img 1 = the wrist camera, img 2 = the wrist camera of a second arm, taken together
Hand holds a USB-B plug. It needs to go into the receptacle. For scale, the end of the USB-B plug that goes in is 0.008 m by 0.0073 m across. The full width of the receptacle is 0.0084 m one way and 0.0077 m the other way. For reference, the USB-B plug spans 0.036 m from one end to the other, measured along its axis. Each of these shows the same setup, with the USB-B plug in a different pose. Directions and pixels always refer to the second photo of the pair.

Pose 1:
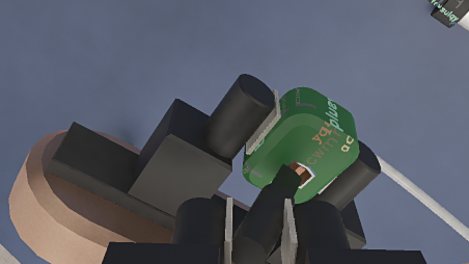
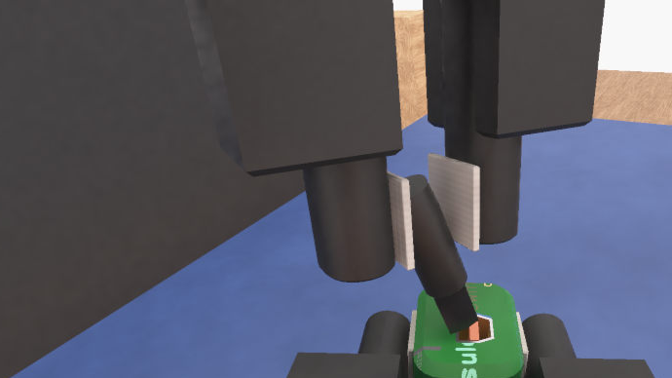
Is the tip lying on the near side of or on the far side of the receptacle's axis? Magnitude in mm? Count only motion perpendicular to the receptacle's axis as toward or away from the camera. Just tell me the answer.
near side, 0.4 mm
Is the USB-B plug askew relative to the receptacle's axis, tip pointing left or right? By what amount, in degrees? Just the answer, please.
right, 20°
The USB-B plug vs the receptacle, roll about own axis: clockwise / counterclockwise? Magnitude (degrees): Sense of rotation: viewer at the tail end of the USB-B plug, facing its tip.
counterclockwise, 11°

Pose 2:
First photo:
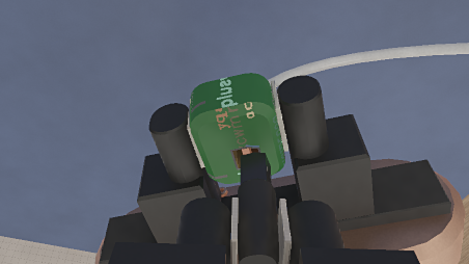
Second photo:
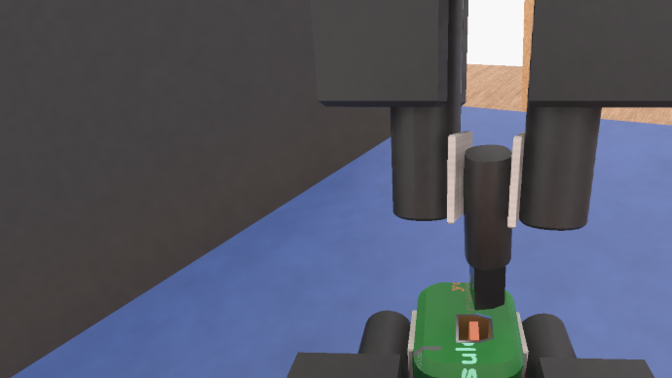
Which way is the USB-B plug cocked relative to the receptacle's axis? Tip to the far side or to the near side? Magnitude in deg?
near side, 4°
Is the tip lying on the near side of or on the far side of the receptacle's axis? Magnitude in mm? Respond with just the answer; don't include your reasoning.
far side, 4.2 mm
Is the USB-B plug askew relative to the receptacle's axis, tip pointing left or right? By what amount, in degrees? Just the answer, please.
right, 4°
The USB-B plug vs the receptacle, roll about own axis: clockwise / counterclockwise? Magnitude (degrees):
counterclockwise, 6°

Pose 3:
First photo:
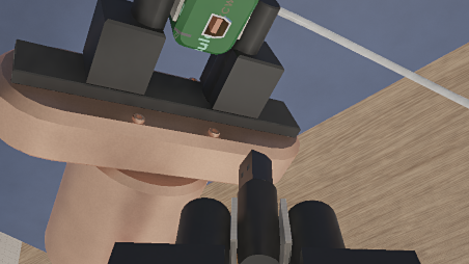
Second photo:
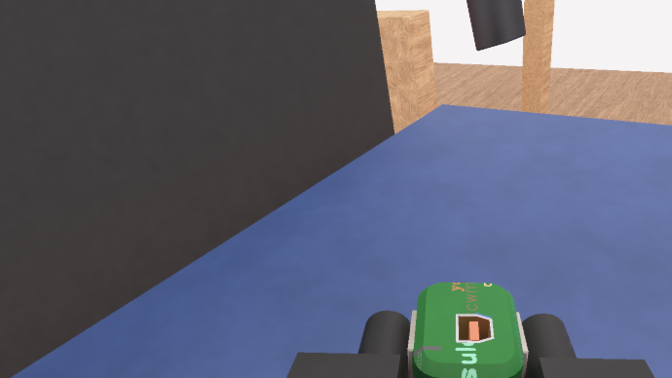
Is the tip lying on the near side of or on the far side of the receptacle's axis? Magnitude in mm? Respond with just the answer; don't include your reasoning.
near side, 3.4 mm
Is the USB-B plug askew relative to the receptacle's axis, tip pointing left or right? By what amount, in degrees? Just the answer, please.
right, 15°
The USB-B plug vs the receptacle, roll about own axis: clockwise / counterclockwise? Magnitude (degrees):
clockwise, 1°

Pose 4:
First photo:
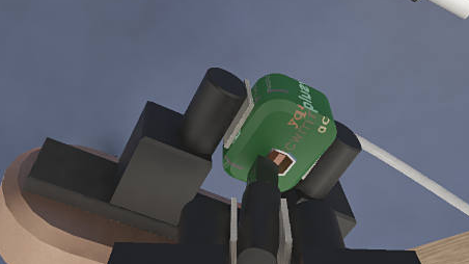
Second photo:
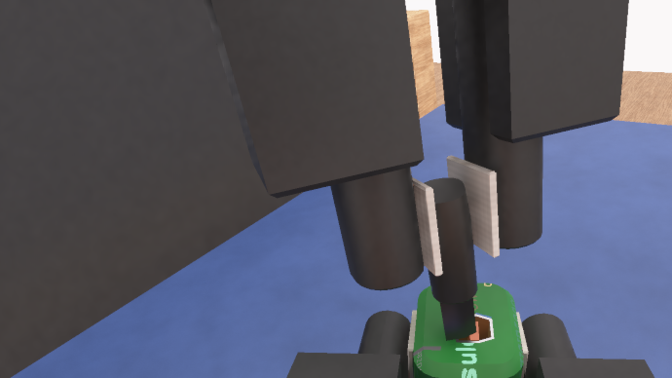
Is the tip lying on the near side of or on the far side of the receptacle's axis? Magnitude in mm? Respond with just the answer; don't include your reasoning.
near side, 2.1 mm
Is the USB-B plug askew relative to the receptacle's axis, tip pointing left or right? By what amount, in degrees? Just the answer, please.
right, 7°
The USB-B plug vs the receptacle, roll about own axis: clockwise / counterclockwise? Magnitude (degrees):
counterclockwise, 7°

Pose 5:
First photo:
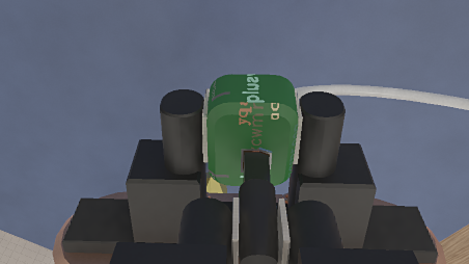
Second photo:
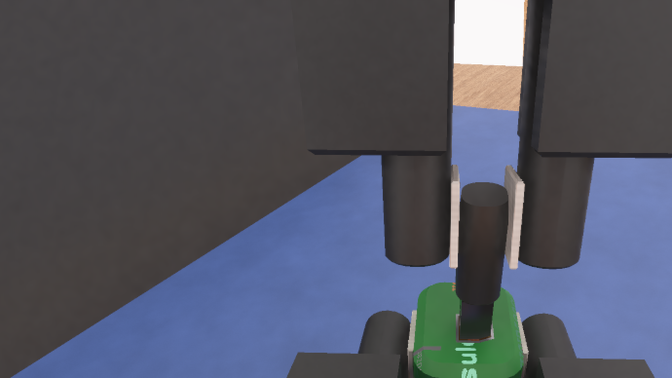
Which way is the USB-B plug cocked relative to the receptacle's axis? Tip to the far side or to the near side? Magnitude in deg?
0°
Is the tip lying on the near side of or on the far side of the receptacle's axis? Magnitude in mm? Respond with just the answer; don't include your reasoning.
0.0 mm
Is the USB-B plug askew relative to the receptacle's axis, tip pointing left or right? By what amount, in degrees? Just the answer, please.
0°
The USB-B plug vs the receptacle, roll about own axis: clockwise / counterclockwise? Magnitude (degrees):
0°
